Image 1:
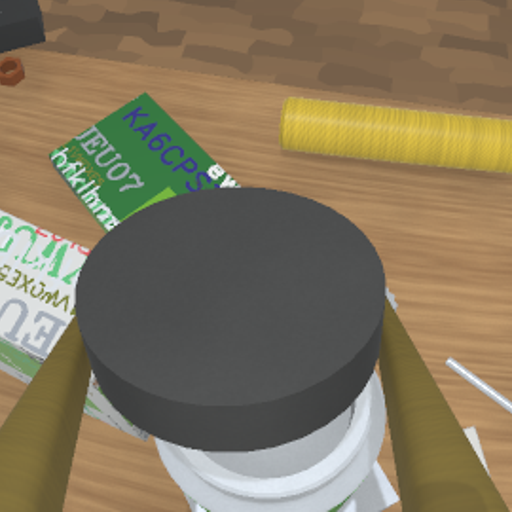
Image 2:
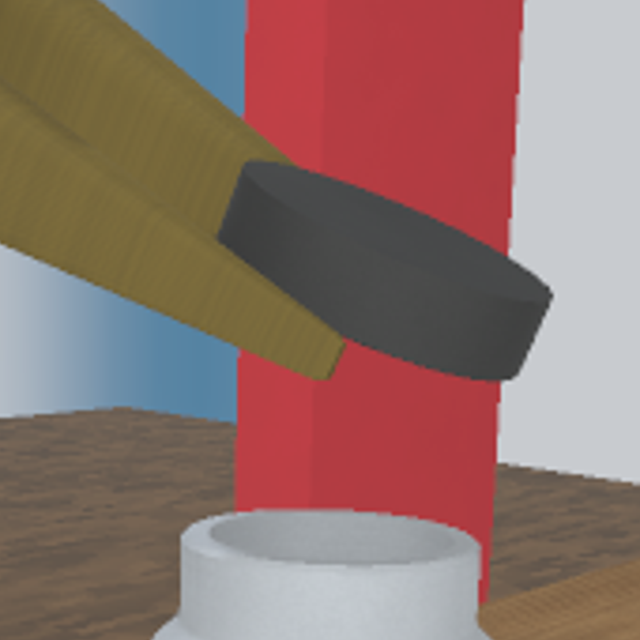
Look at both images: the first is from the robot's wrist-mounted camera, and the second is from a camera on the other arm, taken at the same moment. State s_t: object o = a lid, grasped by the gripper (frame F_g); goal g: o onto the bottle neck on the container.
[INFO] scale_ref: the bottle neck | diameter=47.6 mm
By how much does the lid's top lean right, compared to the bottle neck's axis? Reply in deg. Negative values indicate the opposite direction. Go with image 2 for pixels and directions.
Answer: 19
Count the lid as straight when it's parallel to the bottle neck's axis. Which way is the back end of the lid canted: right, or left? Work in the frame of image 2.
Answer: It's canted right.
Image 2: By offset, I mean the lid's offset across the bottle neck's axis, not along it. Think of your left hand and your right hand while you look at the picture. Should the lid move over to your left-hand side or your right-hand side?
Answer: It should move over to the left-hand side.
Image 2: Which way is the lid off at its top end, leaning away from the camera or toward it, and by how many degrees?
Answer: Toward the camera, 9°
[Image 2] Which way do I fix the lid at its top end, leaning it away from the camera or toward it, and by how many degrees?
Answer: Away from the camera, 9°
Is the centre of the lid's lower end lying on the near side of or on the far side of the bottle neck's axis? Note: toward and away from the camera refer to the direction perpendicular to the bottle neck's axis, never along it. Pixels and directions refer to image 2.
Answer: far side
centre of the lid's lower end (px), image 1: (233,331)
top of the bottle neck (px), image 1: (267,393)
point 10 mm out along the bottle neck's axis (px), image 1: (266,381)
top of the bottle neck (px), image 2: (331,535)
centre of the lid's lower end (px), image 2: (368,308)
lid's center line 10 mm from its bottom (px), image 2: (392,248)
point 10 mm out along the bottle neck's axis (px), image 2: (334,472)
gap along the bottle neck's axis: 35 mm
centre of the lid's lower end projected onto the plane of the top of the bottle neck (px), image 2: (359,532)
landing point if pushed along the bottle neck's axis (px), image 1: (243,383)
